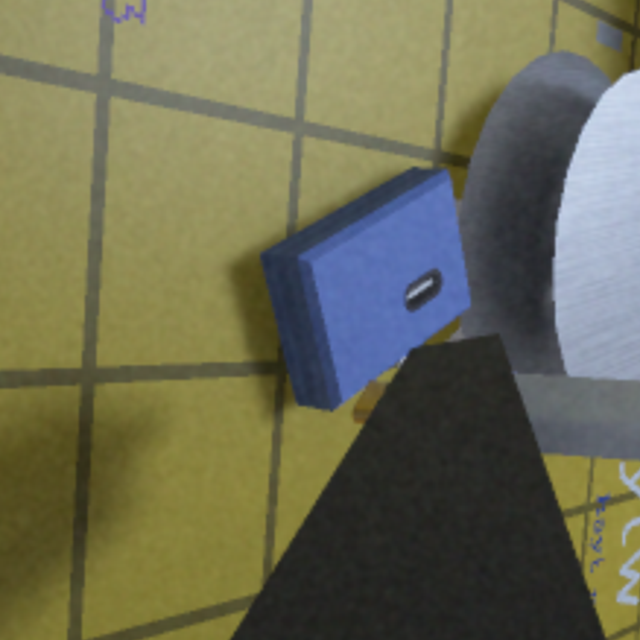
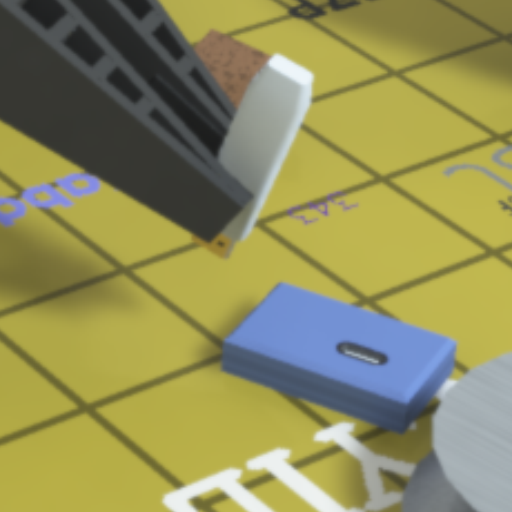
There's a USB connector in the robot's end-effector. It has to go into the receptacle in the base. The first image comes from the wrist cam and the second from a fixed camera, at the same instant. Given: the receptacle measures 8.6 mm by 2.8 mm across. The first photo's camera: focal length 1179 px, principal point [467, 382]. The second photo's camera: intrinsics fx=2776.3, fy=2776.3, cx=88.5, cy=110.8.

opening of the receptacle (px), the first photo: [423, 289]
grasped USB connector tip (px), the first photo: [361, 401]
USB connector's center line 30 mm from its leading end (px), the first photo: [586, 416]
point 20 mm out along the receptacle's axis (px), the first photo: [532, 301]
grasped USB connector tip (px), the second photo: [210, 247]
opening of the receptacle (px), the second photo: [362, 353]
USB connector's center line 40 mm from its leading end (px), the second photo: [277, 99]
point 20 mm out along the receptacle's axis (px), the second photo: [372, 264]
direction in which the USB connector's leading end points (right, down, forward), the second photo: [-0.28, 0.71, 0.65]
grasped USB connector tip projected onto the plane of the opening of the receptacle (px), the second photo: [205, 302]
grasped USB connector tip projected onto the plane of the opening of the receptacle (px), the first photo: [290, 388]

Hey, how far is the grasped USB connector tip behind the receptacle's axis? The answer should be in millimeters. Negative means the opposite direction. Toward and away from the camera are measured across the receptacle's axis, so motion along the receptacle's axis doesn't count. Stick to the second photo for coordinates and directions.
+11.8

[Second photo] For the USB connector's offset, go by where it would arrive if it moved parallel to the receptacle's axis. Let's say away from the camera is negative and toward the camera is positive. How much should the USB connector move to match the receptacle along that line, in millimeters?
+11.8 mm

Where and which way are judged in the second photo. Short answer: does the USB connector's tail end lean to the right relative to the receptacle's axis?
yes

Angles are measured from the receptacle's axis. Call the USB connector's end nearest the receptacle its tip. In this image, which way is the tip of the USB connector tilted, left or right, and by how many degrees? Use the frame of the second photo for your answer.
Left, 15 degrees

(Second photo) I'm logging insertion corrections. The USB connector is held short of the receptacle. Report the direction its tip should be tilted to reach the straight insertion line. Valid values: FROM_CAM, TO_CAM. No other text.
TO_CAM

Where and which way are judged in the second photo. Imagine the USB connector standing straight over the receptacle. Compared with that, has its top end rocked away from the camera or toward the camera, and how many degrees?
Toward the camera, 12 degrees.

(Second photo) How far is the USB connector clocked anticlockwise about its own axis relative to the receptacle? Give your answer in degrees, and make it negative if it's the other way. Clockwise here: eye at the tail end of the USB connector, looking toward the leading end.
+4

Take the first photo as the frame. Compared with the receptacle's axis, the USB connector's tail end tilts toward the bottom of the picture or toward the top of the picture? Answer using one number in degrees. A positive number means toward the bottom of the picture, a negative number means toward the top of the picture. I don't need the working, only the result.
-5

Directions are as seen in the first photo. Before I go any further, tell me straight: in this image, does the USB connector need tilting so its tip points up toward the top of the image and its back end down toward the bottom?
Yes
